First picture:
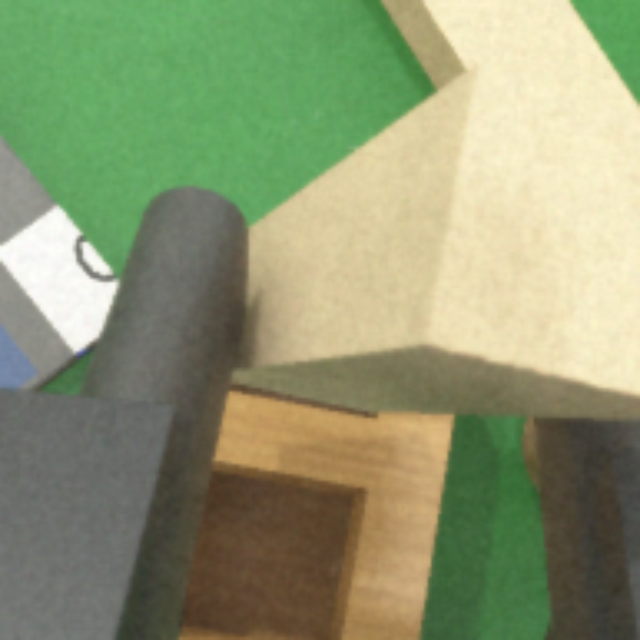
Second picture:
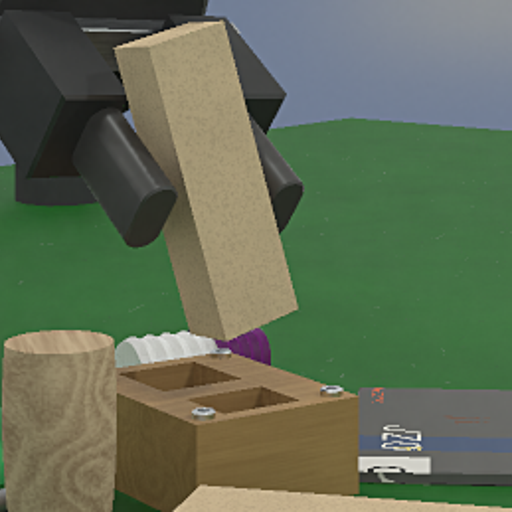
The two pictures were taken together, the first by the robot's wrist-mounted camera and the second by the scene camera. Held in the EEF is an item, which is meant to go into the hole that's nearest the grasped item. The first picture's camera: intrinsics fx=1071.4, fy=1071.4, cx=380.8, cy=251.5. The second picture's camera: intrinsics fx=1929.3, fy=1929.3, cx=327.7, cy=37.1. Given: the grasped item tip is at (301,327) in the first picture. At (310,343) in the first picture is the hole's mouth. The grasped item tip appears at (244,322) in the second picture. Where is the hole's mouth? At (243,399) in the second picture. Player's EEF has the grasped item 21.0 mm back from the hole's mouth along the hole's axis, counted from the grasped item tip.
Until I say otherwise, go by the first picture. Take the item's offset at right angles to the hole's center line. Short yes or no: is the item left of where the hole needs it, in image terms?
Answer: Yes

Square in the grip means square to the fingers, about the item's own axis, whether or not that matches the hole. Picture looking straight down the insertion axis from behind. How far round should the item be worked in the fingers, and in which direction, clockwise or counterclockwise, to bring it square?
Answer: 6° counterclockwise

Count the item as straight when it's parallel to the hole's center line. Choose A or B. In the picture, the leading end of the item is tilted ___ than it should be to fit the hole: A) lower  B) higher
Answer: B

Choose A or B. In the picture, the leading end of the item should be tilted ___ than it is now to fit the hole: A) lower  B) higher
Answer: A

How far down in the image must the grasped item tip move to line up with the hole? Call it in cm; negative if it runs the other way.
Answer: -0.16

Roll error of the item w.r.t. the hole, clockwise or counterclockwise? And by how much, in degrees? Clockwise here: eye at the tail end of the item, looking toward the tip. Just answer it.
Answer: 0°

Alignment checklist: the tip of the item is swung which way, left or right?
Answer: left

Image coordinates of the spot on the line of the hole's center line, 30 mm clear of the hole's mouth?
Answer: (319,302)

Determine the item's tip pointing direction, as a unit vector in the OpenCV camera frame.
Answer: [-0.33, 0.13, 0.94]

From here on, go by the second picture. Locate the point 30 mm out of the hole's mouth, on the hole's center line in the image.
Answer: (243,291)

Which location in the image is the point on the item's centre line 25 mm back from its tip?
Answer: (221,235)

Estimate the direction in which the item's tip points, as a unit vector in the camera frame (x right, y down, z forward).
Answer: [0.24, 0.96, 0.14]

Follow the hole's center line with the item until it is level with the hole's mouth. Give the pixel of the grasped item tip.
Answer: (244,397)

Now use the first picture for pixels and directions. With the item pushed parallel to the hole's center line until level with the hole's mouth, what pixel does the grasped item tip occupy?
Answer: (296,353)
